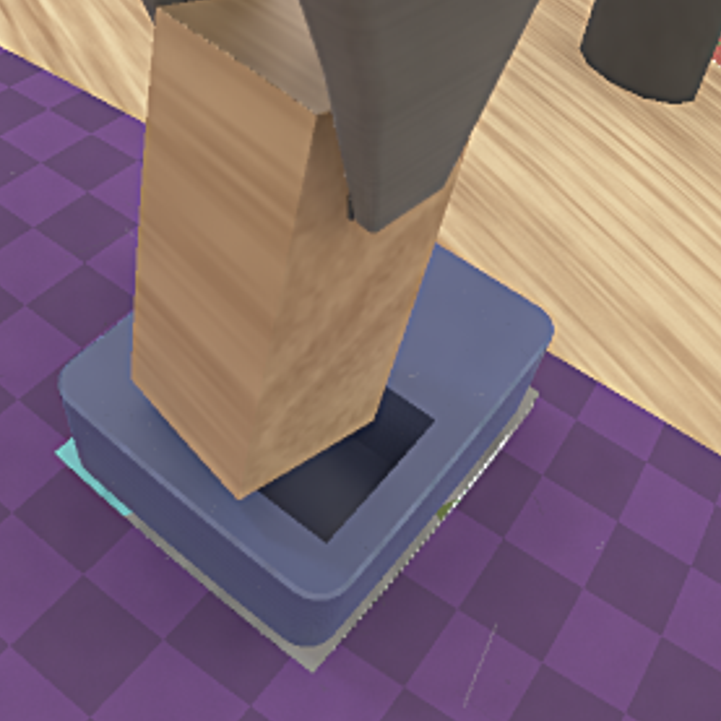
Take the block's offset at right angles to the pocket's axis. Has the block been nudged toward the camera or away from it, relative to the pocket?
Away from it

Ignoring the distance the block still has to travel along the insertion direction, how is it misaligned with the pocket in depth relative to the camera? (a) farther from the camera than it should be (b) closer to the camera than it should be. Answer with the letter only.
a

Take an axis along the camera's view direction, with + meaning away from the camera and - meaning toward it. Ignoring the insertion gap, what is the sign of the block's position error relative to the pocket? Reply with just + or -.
+

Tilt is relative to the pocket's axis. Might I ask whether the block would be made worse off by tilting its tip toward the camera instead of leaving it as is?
Yes

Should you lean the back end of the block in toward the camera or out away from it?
toward

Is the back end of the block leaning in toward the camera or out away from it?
away

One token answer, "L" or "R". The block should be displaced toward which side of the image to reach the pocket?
R

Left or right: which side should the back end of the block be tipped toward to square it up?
Left

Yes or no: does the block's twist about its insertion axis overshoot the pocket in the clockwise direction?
Yes

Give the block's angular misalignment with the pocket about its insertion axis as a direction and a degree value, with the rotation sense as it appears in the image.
clockwise 10 deg
